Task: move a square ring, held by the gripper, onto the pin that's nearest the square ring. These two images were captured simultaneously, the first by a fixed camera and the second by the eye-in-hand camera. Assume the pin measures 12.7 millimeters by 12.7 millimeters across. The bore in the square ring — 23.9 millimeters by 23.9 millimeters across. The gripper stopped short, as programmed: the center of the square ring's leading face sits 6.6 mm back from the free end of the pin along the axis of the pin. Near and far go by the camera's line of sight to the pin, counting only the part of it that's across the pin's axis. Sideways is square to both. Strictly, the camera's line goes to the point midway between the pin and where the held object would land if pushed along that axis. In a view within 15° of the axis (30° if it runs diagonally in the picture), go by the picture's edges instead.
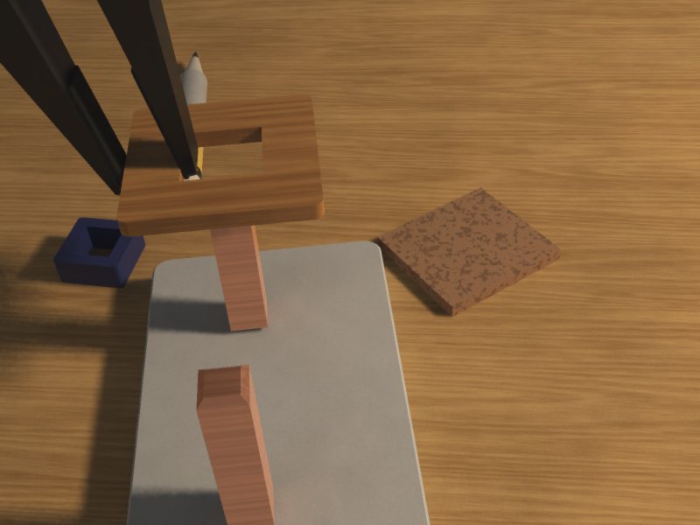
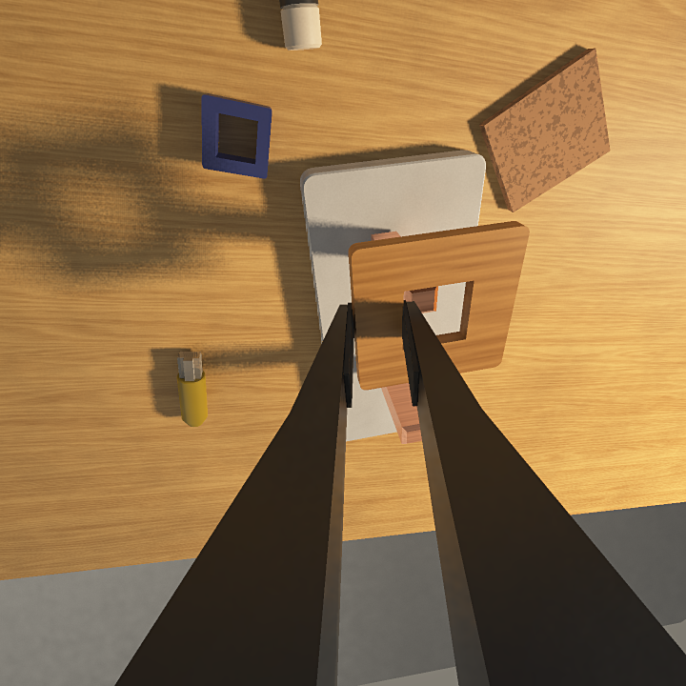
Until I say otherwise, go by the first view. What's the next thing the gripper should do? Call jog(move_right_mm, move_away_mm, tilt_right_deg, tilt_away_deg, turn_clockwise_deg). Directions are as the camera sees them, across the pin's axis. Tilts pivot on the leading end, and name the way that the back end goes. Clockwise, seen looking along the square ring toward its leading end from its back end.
jog(-0.7, -0.7, 0, 0, 0)

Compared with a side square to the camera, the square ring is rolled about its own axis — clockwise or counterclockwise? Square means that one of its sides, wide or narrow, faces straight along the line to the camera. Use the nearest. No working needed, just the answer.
Clockwise

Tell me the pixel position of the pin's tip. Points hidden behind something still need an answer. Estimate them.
(225, 187)

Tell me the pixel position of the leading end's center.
(224, 168)

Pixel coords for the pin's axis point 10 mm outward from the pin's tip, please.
(220, 160)

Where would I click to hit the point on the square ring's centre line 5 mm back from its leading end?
(222, 154)

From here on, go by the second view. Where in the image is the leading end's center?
(431, 309)

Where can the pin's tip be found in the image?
(423, 302)

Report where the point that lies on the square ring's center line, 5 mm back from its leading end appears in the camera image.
(436, 316)

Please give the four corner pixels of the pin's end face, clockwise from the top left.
(412, 293), (435, 289), (433, 310), (411, 313)

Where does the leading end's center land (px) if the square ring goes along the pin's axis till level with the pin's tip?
(424, 299)

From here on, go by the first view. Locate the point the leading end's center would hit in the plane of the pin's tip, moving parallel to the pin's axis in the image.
(227, 185)

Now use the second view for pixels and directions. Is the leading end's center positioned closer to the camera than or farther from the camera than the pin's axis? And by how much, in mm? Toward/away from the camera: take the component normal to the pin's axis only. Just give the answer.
0.4 mm closer
